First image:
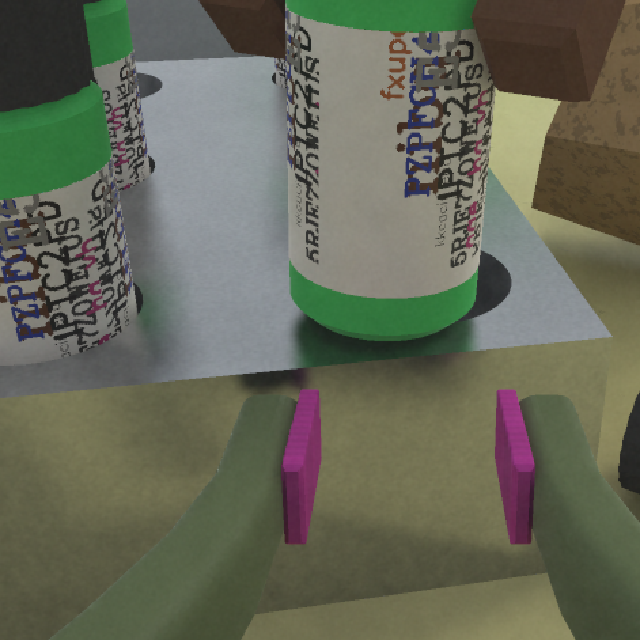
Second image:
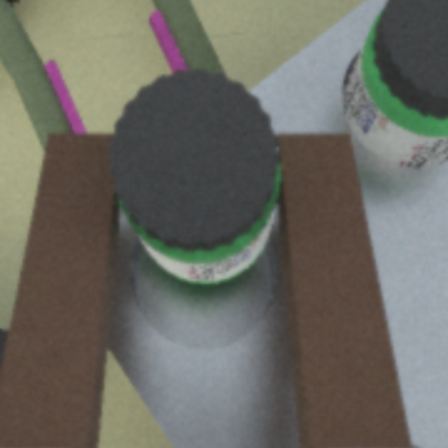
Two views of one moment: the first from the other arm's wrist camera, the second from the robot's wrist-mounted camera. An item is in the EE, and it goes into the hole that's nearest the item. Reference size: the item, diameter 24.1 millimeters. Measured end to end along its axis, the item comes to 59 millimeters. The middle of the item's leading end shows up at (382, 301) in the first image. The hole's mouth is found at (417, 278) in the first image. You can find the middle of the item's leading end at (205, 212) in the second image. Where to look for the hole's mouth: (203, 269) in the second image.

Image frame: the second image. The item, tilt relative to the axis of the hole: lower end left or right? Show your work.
Lower end at (205, 212)
50 mm back along its center line: (195, 164)
If it were straight, that would be at (207, 153)
The difference has a component of 11.6 px left
At about 7.06 px/mm, that's 11.6 / 7.06 = 1.6 mm
Its back end leans asin(1.6 / 50) = 2° that way, so its lower end points right
Final answer: right

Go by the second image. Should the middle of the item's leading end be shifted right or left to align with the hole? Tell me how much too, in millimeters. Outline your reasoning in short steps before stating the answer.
Lower end at (205, 212), hole at (203, 269)
Gap along the axis ≈ 0.8 mm
Pushed straight in, it lands at (205, 213)
Its miss has a component of 2.2 px right
Scale that way ≈ 5.54 px/mm
Offset = 2.2 / 5.54 = 0.4 mm
Final answer: left, 0.4 mm

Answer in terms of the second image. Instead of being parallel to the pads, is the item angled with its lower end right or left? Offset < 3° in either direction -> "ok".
ok

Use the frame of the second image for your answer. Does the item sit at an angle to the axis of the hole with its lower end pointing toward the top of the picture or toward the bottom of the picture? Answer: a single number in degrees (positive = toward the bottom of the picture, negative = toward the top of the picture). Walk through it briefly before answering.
Lower end at (205, 212)
50 mm back along its center line: (195, 164)
If it were straight, that would be at (207, 153)
The difference has a component of 10.6 px toward the bottom of the picture
At about 7.22 px/mm, that's 10.6 / 7.22 = 1.5 mm
Its back end leans asin(1.5 / 50) = 2° that way, so its lower end points toward the top of the picture
Final answer: -2

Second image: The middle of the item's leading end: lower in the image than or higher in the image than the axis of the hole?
higher
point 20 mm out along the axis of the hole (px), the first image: (418, 140)
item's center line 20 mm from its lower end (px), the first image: (388, 156)
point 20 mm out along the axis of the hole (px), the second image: (204, 254)
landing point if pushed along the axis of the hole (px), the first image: (382, 307)
